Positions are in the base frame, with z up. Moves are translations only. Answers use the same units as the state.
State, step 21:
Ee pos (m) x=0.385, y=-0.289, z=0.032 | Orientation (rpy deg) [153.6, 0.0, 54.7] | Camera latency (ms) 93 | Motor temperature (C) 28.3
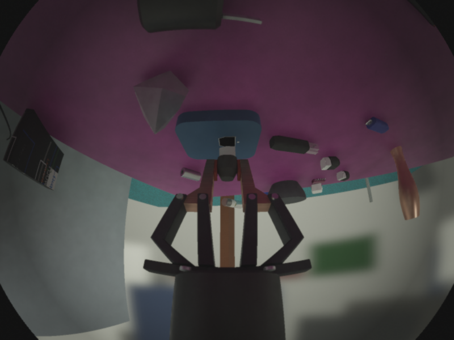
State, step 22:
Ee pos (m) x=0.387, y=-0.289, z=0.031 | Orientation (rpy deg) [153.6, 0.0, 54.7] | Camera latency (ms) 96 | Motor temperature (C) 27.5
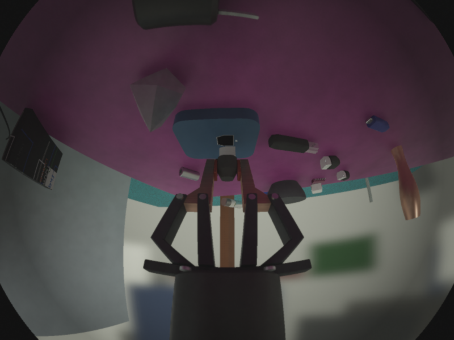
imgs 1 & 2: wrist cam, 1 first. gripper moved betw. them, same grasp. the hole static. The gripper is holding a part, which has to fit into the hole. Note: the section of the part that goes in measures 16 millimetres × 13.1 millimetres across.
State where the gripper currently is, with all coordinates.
x=0.387, y=-0.289, z=0.031
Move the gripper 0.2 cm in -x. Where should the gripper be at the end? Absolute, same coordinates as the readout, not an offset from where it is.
x=0.385, y=-0.289, z=0.031
